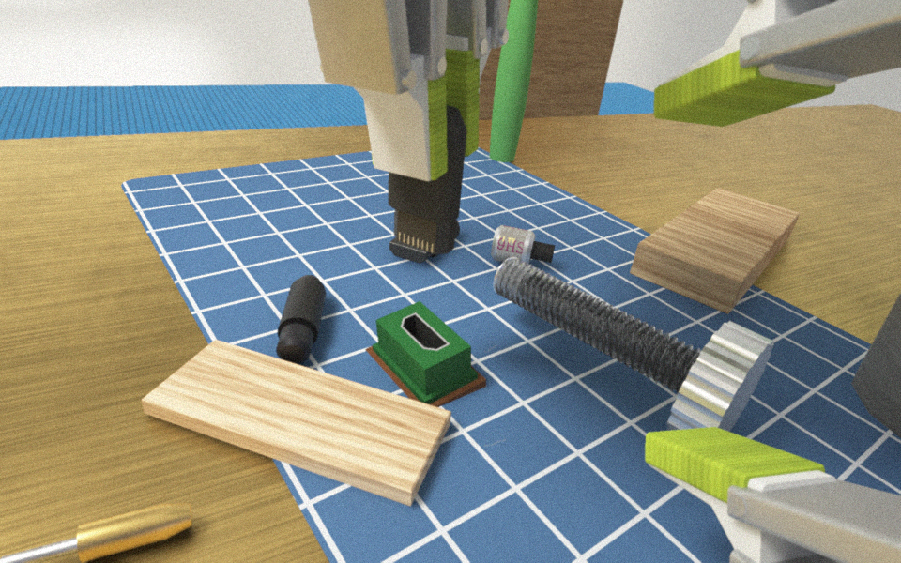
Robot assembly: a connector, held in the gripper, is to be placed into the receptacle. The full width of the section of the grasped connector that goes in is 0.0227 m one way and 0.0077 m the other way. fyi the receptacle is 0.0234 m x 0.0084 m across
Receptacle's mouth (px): (422, 332)
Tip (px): (421, 243)
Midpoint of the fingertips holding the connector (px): (427, 157)
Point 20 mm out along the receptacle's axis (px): (419, 292)
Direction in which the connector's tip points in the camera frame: [-0.09, 0.84, 0.54]
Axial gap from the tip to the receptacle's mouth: 43.2 mm
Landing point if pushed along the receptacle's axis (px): (425, 335)
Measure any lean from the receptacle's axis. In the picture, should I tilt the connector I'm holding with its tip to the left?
No
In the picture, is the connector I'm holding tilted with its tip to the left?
Yes
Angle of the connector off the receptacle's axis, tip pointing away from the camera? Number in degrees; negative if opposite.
-1.9
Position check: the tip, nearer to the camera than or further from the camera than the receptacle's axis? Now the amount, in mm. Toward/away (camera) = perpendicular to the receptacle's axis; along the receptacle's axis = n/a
Nearer, 2.1 mm
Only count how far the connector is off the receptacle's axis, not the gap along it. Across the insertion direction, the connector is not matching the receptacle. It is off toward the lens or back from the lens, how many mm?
Toward the lens, 2.1 mm.
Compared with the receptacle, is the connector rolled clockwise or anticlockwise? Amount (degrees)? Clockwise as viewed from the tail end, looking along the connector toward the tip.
Anticlockwise, 24.1°
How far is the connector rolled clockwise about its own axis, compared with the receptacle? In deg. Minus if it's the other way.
-24.1
